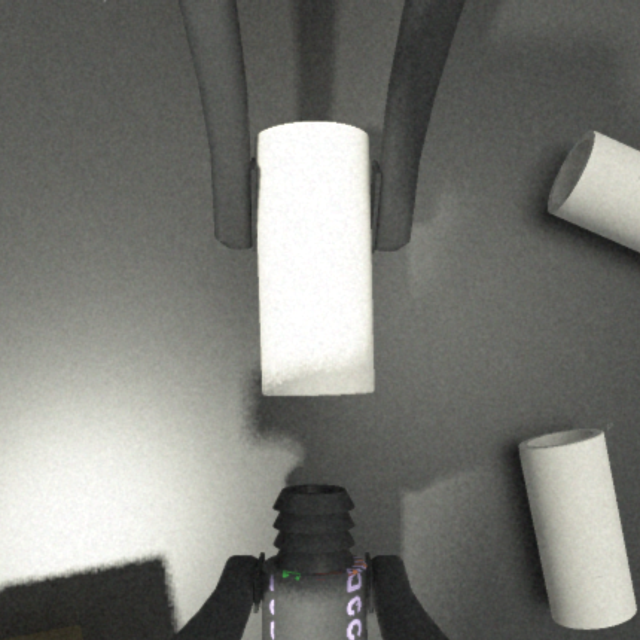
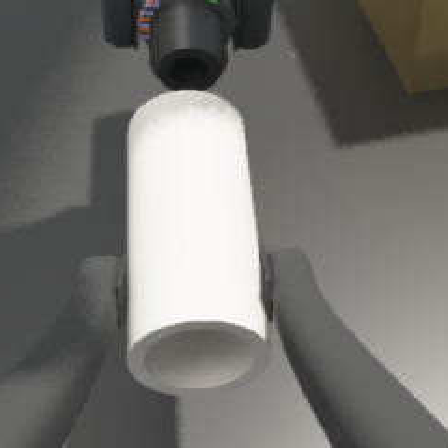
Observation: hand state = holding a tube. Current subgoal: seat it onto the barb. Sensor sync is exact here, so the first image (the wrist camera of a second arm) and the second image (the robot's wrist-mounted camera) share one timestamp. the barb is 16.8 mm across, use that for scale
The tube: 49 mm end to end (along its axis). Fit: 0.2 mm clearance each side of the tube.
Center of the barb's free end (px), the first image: (313, 489)
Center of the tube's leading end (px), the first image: (318, 393)
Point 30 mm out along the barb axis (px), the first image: (312, 340)
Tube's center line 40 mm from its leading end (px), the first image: (312, 187)
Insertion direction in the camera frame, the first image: [0.01, 1.00, 0.07]
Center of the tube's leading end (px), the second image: (185, 131)
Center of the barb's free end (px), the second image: (188, 71)
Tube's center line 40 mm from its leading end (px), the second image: (196, 310)
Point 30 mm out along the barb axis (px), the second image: (192, 180)
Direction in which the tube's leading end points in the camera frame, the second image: [-0.04, -0.68, 0.73]
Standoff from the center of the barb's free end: 19 mm
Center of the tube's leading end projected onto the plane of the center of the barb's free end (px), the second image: (183, 63)
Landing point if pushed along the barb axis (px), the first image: (319, 491)
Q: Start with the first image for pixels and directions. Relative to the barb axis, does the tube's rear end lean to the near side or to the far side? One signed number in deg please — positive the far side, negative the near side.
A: 0
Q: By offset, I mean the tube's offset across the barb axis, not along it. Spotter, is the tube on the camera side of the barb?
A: Yes
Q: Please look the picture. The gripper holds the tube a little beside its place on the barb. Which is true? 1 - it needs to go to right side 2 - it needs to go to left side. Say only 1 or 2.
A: 2
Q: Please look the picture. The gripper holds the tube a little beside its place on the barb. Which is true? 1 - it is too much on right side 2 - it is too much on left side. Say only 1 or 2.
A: 1
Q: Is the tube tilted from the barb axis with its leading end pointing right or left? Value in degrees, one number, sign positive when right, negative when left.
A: 1
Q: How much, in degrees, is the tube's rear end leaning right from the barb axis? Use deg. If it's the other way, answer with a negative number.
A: -1
